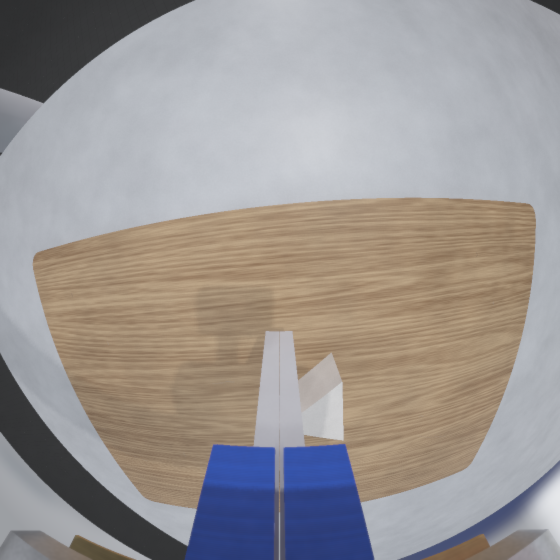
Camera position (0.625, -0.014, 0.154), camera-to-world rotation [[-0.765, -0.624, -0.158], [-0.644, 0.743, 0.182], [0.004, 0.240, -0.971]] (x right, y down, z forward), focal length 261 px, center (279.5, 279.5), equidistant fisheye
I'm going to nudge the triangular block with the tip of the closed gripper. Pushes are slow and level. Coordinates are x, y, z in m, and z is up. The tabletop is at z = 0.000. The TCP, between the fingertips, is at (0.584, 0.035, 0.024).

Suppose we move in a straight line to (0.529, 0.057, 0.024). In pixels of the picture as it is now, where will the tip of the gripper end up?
(322, 407)

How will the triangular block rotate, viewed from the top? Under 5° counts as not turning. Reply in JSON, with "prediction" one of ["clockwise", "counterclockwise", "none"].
{"prediction": "clockwise"}

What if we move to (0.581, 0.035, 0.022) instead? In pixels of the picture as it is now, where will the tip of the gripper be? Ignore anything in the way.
(283, 338)

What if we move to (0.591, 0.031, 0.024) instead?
(273, 324)

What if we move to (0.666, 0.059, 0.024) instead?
(139, 275)

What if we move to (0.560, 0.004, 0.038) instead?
(353, 332)

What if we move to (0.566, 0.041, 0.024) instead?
(295, 361)
